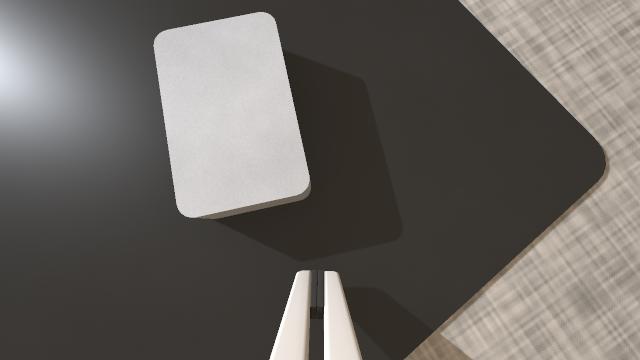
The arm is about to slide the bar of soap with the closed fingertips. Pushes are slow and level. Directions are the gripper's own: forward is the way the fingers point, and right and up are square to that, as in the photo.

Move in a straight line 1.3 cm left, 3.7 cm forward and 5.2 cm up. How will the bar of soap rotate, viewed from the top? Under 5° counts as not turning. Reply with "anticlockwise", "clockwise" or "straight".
anticlockwise
